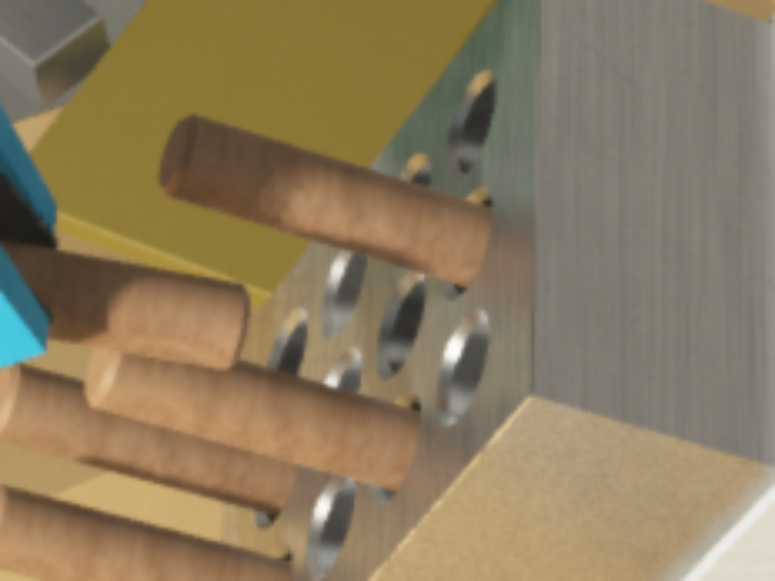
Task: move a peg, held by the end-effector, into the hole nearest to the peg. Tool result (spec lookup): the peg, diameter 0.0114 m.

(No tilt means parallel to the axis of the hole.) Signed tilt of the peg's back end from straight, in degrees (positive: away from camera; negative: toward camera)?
+7°
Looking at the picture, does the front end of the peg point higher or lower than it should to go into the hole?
higher
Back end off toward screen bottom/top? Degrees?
Toward screen bottom, 6°
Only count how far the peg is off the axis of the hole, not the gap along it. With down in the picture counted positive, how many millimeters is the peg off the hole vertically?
3.1 mm
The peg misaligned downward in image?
Yes
